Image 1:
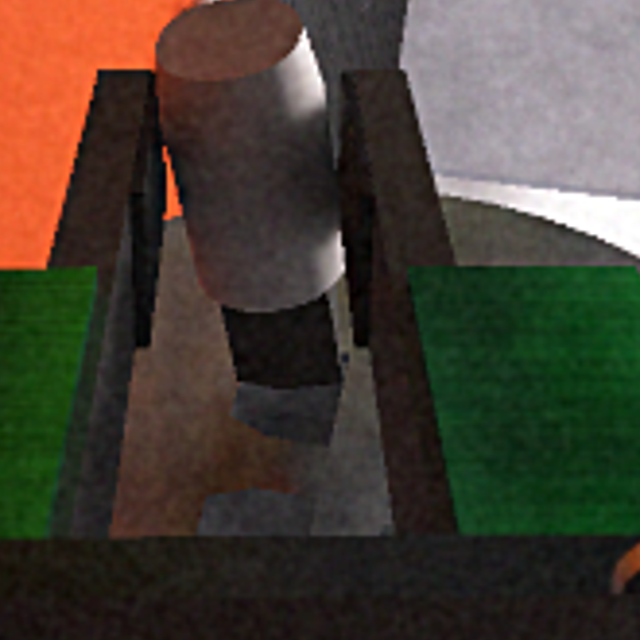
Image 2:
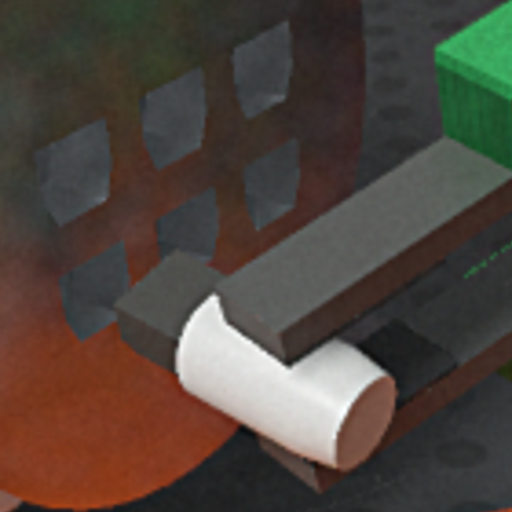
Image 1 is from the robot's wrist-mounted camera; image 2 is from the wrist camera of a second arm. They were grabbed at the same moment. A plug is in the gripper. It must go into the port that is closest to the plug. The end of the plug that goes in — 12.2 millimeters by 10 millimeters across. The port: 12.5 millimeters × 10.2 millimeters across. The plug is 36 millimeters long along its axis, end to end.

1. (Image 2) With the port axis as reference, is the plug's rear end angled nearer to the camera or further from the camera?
Further

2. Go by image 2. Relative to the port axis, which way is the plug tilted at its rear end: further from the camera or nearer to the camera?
Further

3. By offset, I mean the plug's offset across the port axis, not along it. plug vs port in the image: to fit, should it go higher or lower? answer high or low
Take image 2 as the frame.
low

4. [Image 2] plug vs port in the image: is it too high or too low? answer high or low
high

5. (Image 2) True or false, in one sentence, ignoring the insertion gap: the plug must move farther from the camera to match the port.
False, it must not move farther from the camera.

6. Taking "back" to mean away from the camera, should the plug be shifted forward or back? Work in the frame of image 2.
forward

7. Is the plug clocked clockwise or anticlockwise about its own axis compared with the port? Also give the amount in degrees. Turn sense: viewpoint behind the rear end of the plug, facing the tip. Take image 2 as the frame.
12.0° anticlockwise

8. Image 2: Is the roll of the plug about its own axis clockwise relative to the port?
No

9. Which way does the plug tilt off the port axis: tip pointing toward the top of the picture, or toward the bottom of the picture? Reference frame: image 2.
Up

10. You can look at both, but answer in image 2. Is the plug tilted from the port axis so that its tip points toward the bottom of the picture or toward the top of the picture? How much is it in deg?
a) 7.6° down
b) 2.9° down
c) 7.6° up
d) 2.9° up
c
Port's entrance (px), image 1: x=289, y=390
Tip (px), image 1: x=289, y=344
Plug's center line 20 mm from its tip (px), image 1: x=257, y=183
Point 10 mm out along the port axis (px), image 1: x=291, y=320
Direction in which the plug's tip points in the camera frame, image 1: [0.14, 0.80, 0.59]
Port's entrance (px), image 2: x=97, y=294
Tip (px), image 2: x=149, y=304
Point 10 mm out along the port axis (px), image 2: x=152, y=314
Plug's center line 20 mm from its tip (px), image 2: x=267, y=369
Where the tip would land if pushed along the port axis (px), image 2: x=104, y=288
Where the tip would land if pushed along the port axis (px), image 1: x=288, y=401

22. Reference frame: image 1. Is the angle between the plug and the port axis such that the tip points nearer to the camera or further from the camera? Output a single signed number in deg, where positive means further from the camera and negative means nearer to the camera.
-2.2

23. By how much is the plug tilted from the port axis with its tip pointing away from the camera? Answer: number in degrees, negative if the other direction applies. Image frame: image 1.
-2.2
